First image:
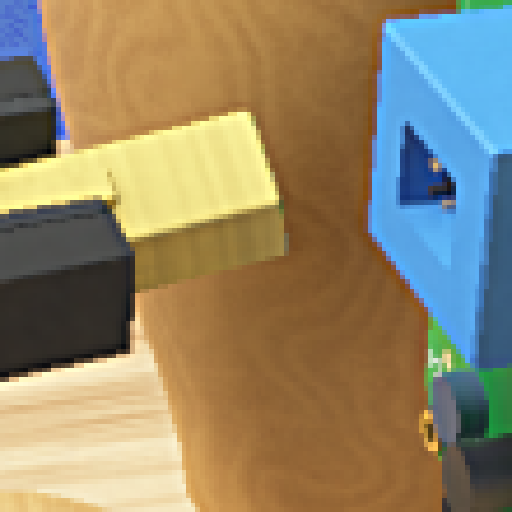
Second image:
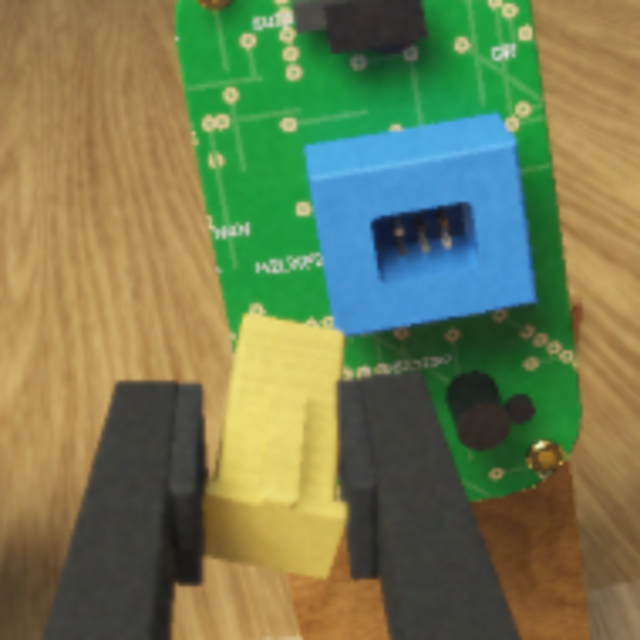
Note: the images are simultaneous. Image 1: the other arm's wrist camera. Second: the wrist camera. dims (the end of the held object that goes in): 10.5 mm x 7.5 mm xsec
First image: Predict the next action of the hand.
Tilt the held object's rear end 6° up in the image and 12° toward the camera, pivoting on its tip. Twist it 21° counterclockwise, as seen from its rear end. Move the held object 2.7 mm down in the image and 17.1 mm toward the camera. Then guide it straight in.
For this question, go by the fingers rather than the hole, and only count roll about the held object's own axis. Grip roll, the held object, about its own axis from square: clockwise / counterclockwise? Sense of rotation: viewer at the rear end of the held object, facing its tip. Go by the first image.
Clockwise
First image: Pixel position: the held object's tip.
[268, 182]
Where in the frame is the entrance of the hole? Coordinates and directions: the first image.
[426, 195]
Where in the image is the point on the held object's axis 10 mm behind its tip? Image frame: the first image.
[152, 211]
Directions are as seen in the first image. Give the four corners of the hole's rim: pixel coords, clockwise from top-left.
[403, 117], [458, 183], [449, 273], [396, 205]
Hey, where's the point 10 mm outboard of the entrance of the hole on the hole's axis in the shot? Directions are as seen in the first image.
[307, 211]
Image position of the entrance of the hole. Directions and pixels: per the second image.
[425, 243]
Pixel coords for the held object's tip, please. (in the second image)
[288, 348]
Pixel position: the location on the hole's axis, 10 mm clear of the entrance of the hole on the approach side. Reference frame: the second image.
[437, 277]
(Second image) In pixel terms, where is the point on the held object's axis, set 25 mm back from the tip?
[269, 515]
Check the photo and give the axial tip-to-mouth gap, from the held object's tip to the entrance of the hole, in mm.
7.1 mm
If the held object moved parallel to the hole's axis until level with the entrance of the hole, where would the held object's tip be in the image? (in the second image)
[287, 322]
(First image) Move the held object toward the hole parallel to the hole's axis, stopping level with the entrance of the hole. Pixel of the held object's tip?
[347, 171]
